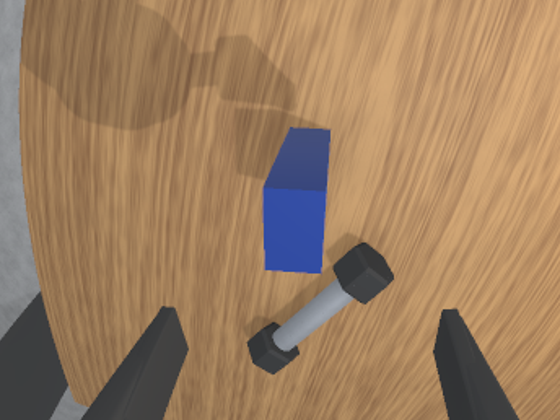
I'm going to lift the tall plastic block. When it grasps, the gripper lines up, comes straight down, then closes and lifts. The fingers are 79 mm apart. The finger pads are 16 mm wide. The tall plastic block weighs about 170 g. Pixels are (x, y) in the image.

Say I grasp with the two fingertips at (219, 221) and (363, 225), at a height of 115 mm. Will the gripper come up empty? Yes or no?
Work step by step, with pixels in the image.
Way in: clear.
The fingers overlap it by 6 mm from their tips.
Width at the pads: 32 mm
Once gripped, the pads press on it head-on.
Weight: about 170 g
Center of mass: (302, 187), 3 mm horizontally from the middle of where it's gripped
The pads can hold that.
Answer: No
